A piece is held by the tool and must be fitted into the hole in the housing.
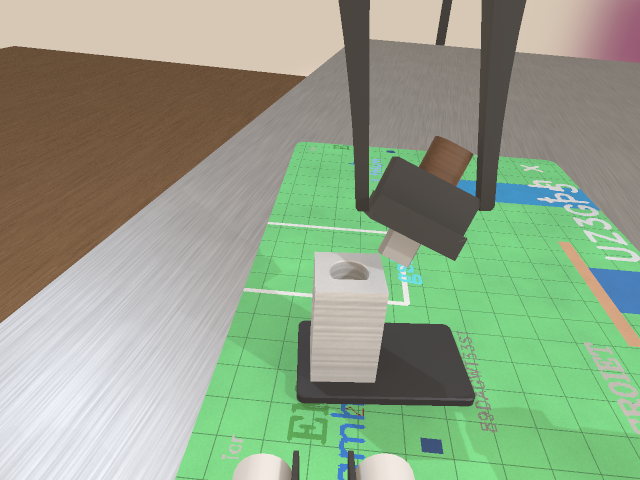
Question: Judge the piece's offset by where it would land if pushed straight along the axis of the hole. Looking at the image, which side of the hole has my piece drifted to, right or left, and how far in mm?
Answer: Right, 16.8 mm
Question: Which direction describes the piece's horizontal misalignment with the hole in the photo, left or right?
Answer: Right
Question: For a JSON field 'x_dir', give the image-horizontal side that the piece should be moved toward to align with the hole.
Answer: left
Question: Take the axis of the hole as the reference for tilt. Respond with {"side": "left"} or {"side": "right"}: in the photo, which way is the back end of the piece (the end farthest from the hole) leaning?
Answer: {"side": "right"}
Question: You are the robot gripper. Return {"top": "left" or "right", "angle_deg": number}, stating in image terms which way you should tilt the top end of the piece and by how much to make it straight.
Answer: {"top": "left", "angle_deg": 20.4}
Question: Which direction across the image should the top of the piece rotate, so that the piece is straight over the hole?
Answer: Left
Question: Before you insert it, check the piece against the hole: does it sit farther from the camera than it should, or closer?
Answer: Farther
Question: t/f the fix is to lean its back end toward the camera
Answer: true
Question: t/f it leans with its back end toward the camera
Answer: false
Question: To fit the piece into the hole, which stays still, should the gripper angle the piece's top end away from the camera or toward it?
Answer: Angle the top end 24.9 degrees toward the camera.
